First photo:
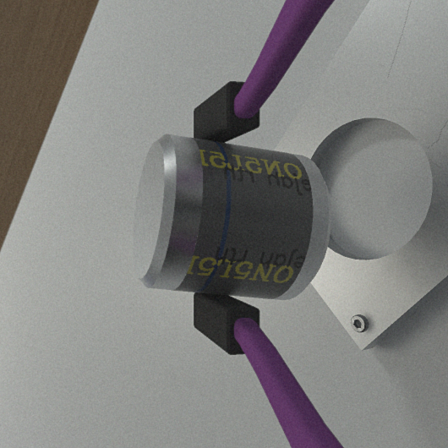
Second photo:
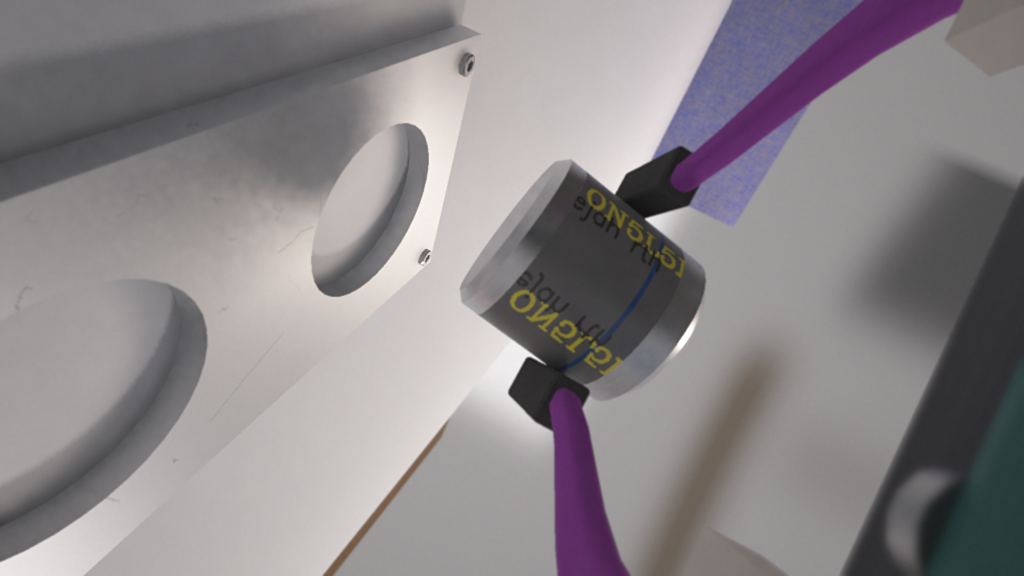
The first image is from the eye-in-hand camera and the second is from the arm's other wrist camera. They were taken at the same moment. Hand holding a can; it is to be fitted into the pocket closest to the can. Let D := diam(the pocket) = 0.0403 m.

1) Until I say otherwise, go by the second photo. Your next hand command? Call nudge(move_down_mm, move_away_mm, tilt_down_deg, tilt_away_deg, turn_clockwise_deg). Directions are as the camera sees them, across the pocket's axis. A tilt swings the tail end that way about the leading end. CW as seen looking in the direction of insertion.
nudge(10.5, -2.5, -9, -18, 0)

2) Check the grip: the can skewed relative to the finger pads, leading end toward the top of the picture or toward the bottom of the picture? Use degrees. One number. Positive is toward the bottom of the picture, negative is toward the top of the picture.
-7
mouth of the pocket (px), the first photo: (359, 189)
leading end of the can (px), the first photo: (293, 228)
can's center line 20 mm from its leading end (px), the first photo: (220, 219)
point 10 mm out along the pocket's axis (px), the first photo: (336, 188)
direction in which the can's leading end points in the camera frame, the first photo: [0.97, 0.12, 0.20]
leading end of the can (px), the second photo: (507, 225)
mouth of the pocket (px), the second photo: (376, 213)
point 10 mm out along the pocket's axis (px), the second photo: (416, 234)
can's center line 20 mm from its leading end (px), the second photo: (581, 282)
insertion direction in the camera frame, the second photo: [-0.87, -0.47, 0.16]
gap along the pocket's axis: 25.9 mm
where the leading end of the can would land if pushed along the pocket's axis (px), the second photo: (403, 172)
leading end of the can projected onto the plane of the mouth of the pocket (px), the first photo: (356, 227)

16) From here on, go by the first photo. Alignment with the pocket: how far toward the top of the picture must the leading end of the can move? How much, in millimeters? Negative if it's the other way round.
10.8

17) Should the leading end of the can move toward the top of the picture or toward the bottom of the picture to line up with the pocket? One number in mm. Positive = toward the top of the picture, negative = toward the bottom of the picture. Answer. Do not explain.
10.8

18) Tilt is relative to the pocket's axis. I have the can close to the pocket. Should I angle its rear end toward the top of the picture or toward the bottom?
Bottom

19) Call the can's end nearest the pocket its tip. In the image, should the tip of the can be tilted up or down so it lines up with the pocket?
up
